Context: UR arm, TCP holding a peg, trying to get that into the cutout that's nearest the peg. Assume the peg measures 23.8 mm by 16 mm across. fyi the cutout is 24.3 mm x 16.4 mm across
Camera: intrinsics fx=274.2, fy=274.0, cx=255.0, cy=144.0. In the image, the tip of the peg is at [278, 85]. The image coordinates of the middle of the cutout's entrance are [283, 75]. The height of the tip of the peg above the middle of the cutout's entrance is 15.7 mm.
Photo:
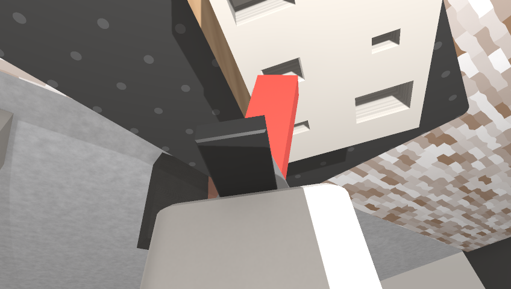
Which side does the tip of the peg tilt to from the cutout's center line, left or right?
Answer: Right
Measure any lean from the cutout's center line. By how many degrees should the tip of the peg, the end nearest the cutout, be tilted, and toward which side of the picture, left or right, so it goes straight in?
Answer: 18° to the left
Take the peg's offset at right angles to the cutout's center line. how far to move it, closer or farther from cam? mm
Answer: farther, 5.1 mm
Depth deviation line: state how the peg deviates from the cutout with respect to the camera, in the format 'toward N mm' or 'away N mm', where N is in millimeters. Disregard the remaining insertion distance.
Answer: toward 5.1 mm
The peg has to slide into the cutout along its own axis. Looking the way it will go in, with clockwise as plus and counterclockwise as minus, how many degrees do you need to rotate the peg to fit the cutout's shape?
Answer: -9°
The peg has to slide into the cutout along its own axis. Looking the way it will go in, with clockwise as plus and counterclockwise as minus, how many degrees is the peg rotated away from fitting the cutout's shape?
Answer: +9°
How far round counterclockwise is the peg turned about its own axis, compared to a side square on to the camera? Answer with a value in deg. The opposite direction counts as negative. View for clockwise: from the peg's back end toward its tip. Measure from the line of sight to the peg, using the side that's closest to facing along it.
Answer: 15
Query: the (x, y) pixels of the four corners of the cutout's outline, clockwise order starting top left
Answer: [261, 71], [298, 58], [303, 79], [268, 90]
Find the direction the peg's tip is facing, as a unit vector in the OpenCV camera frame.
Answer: [0.20, -0.80, 0.56]
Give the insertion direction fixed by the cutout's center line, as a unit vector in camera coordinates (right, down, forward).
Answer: [-0.10, -0.73, 0.67]
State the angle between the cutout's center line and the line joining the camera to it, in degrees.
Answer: 35
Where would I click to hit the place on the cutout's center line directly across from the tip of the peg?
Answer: [287, 89]
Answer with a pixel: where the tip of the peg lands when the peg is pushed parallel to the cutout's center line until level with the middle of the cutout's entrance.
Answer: [274, 71]
